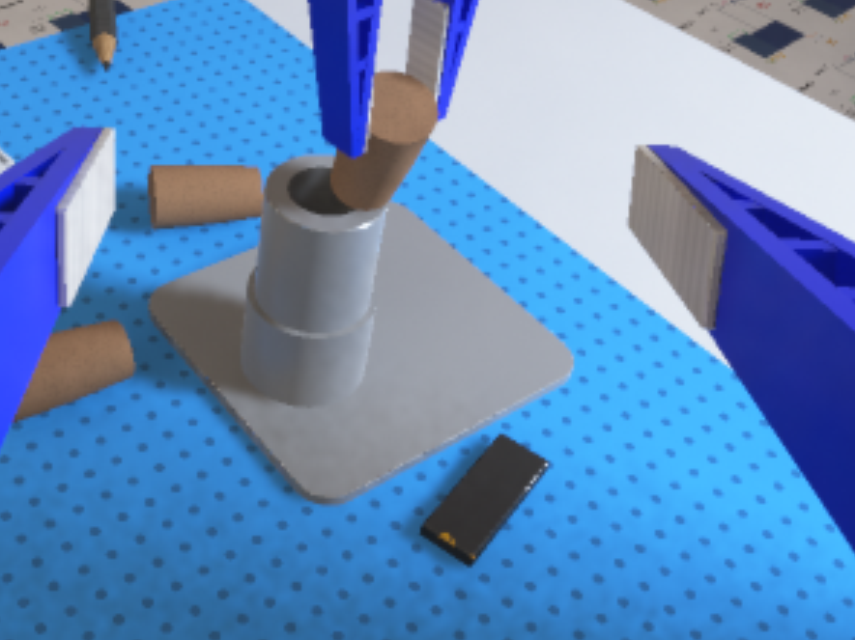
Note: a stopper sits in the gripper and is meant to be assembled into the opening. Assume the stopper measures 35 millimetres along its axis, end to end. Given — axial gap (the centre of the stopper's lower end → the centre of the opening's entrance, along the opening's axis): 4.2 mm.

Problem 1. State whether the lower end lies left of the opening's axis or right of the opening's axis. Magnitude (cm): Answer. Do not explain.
0.9 cm right

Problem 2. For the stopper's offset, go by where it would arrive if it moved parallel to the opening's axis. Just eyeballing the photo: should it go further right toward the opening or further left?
It should go further left.

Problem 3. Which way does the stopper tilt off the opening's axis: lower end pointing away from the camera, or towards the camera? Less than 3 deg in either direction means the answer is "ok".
away

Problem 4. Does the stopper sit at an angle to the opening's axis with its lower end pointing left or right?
left
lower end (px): (362, 182)
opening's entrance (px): (326, 191)
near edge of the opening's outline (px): (322, 215)
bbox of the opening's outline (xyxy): [287, 167, 365, 215]
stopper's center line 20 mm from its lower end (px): (380, 141)
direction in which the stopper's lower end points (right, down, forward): [-0.17, 0.53, 0.83]
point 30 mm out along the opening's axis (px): (339, 97)
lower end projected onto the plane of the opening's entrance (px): (360, 194)
